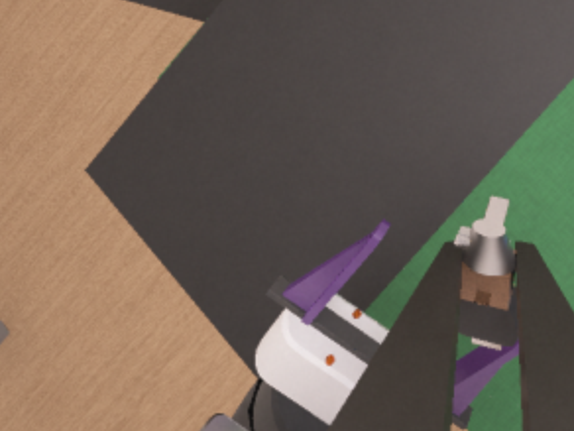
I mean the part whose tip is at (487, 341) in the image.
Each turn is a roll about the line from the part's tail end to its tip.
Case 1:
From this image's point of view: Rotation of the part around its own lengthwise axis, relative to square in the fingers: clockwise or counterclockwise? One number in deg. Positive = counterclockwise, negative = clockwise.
-13
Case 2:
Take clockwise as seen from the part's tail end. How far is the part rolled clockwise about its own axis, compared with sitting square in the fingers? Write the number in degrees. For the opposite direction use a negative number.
13
